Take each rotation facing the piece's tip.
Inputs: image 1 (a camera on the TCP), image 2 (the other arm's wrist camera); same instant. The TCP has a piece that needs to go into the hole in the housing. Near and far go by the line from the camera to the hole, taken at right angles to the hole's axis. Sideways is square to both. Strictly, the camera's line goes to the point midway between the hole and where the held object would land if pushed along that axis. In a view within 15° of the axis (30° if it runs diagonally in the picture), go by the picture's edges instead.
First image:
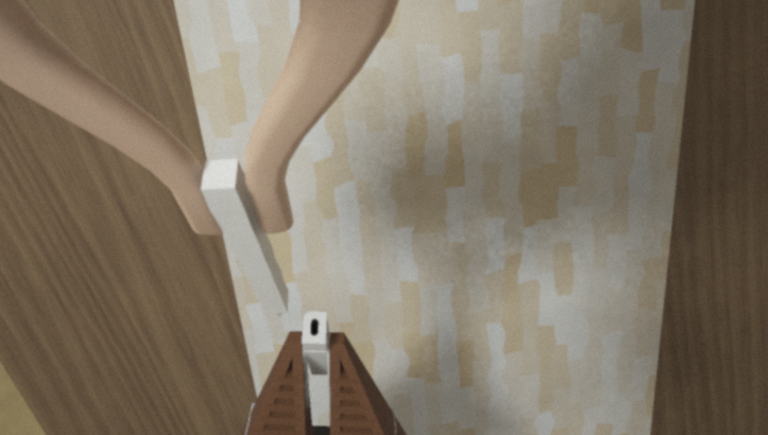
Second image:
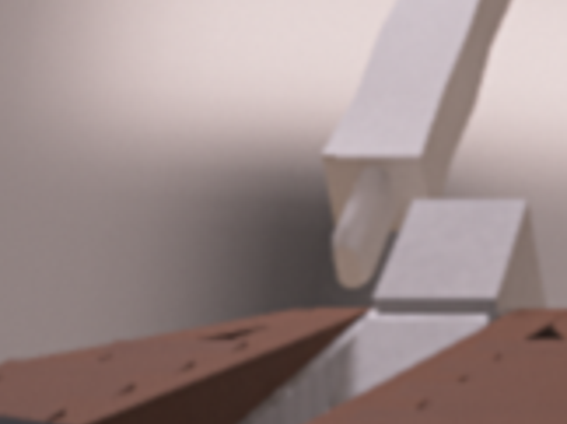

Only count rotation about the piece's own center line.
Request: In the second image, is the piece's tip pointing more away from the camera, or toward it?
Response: toward
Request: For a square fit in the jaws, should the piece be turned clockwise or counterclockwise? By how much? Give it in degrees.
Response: 0.0°
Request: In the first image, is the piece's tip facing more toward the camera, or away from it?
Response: away
